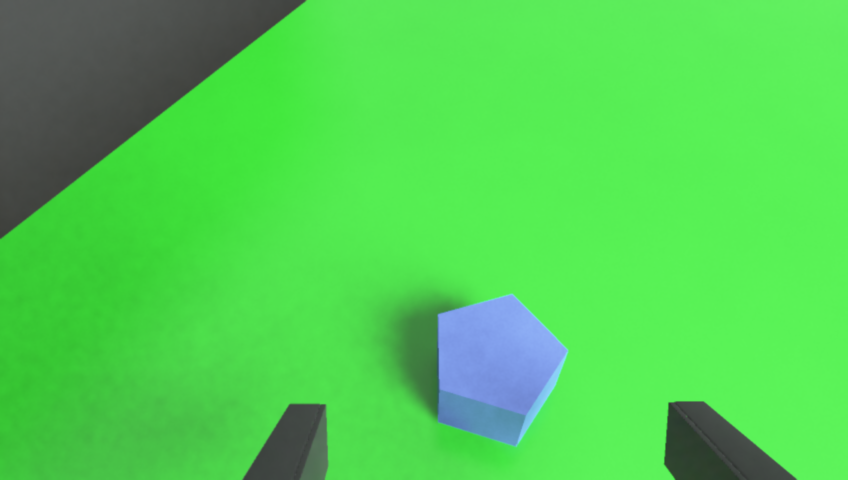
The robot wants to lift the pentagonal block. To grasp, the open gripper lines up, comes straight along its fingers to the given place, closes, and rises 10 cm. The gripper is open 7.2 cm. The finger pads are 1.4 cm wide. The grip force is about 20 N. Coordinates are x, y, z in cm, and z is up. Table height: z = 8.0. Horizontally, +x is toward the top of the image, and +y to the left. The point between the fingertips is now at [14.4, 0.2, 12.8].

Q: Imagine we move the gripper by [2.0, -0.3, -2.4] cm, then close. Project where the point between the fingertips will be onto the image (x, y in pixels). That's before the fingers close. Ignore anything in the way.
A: [494, 394]

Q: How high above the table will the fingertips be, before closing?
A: 2.4 cm

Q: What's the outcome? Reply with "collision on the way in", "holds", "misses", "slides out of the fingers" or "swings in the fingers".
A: slides out of the fingers

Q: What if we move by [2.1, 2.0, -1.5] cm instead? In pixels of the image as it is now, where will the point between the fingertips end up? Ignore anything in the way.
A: [407, 377]
